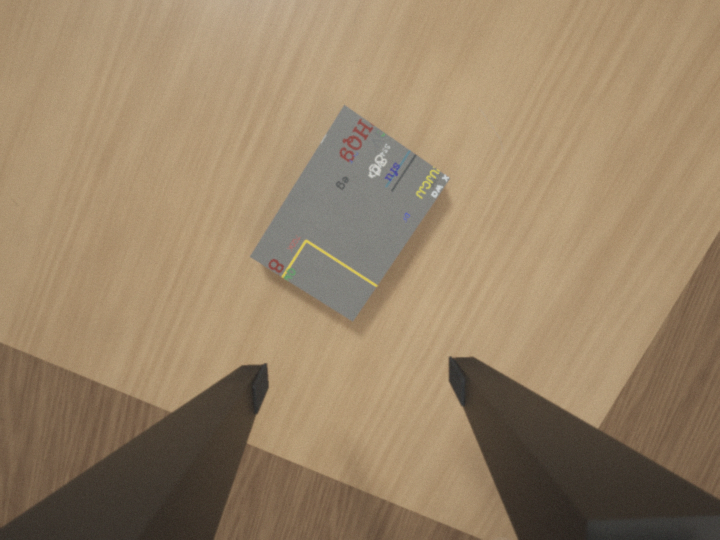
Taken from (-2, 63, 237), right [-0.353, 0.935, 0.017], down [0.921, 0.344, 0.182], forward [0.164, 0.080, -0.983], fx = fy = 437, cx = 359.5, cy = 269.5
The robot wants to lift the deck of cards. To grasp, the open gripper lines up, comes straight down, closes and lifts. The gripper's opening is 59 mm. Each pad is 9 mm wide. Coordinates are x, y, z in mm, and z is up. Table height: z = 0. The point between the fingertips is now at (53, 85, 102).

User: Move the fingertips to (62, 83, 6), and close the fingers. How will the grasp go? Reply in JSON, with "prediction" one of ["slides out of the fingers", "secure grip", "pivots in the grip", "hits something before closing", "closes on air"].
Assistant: {"prediction": "slides out of the fingers"}

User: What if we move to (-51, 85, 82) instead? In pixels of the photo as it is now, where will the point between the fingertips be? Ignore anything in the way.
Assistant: (466, 74)

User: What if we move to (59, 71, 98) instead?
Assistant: (310, 369)
